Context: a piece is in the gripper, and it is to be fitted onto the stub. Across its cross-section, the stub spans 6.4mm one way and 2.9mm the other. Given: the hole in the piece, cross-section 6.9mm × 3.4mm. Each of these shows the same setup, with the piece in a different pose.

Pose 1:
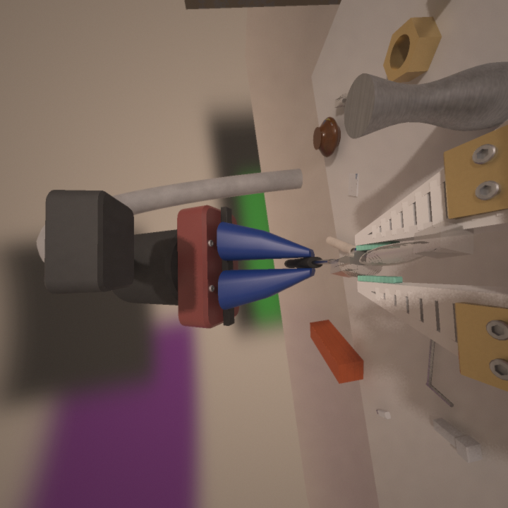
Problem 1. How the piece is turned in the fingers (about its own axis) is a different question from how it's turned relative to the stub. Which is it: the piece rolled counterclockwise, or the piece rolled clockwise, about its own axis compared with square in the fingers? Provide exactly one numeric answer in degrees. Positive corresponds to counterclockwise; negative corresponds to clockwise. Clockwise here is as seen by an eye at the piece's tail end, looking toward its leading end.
-14
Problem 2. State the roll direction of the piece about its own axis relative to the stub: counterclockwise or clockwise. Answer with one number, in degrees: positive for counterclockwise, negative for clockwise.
-14
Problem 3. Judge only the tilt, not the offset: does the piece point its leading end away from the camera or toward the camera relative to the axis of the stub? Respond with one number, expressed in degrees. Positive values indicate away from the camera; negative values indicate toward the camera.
3
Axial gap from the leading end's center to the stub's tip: 7.9 mm

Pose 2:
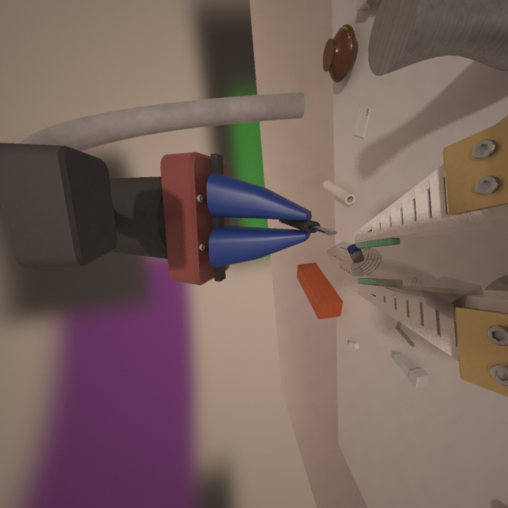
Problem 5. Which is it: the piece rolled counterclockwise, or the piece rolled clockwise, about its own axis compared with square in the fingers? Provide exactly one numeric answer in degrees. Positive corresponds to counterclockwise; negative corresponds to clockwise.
29
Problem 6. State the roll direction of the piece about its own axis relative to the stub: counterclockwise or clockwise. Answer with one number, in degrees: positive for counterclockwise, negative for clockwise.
29
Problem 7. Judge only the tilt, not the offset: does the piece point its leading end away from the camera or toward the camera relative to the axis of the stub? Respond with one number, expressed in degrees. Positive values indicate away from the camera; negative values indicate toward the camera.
0
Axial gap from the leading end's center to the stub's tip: 3.4 mm

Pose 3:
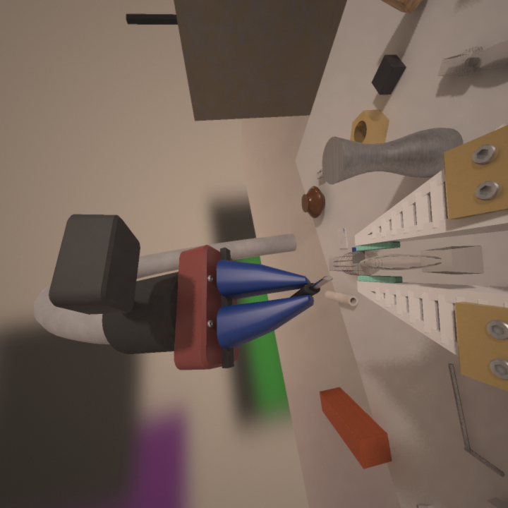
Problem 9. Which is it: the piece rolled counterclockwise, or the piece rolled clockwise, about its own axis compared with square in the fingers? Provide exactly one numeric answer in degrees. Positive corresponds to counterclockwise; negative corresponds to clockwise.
0
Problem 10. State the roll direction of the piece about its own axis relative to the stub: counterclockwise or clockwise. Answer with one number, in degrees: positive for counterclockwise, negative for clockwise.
0
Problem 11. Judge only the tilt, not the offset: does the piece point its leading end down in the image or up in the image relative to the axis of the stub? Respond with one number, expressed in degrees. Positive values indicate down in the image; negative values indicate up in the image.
-18
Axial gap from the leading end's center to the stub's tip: 15.6 mm

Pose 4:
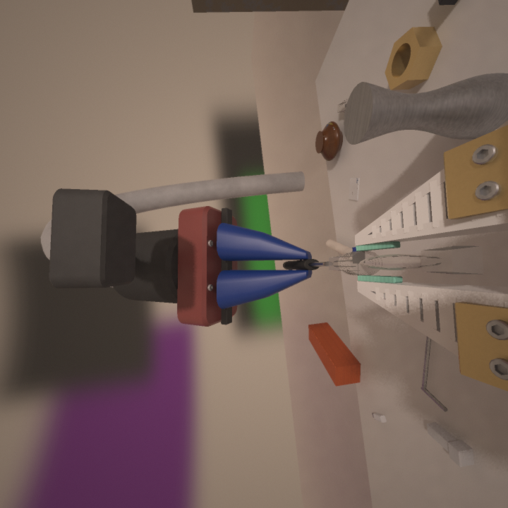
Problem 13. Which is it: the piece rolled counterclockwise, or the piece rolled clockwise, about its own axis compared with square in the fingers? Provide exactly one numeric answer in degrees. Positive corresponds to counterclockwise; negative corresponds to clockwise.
-1
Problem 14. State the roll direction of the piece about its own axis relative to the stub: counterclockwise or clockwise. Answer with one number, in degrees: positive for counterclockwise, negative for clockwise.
0
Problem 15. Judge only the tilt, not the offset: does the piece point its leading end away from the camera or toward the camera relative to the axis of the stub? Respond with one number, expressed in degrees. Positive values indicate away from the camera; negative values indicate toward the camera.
0
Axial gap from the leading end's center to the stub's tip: 11.4 mm

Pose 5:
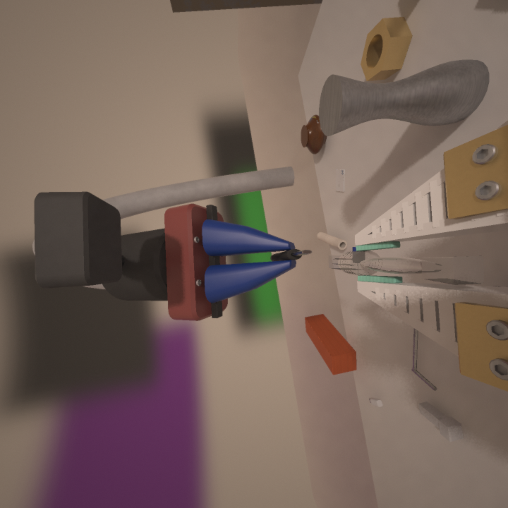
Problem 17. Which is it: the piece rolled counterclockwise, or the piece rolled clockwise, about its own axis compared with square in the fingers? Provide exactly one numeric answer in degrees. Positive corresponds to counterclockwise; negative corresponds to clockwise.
0
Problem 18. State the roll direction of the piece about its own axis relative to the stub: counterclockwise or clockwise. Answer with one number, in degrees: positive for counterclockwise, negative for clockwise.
-2
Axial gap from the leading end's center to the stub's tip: 17.7 mm

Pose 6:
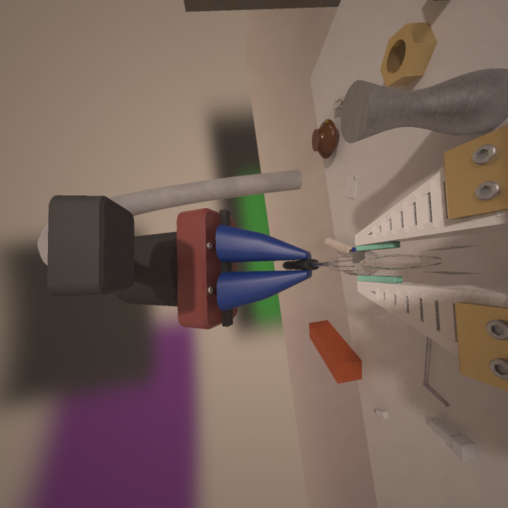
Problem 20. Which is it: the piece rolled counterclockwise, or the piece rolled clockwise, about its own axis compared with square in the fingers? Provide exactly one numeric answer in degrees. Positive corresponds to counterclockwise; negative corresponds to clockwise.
0
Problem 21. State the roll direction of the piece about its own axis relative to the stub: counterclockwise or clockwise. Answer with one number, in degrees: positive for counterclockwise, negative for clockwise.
0
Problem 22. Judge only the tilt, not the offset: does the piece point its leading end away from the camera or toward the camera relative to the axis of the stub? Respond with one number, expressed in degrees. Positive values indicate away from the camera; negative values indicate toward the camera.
0
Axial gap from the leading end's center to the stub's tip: 10.9 mm

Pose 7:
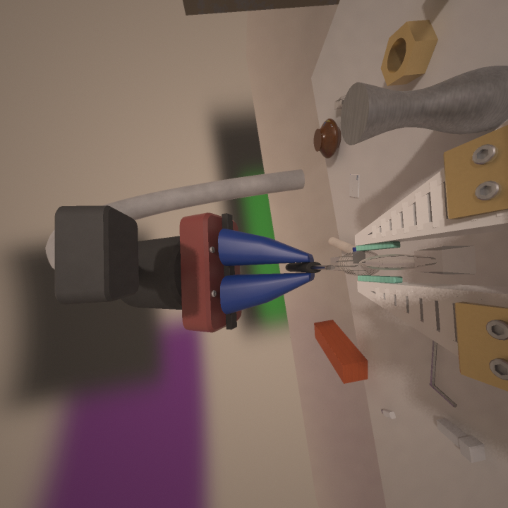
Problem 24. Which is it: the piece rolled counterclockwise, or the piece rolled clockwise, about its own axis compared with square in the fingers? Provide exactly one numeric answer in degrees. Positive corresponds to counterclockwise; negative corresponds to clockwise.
-1
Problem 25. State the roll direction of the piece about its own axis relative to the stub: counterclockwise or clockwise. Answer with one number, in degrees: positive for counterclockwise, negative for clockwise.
-2
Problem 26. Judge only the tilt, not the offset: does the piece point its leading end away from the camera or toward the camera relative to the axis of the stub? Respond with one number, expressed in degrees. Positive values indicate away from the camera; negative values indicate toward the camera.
2
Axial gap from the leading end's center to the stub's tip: 11.5 mm

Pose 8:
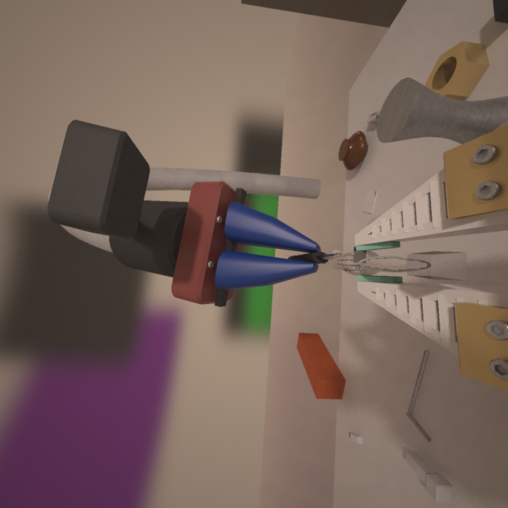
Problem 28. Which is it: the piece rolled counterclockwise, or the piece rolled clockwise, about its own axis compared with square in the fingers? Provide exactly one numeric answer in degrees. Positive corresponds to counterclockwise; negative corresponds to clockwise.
-4
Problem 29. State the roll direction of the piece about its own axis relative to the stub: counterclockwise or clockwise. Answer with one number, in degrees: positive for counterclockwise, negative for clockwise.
8
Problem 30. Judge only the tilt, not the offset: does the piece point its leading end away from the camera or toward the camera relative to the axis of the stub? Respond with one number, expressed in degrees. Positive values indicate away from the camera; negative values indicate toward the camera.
7
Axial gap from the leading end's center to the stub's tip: 3.6 mm
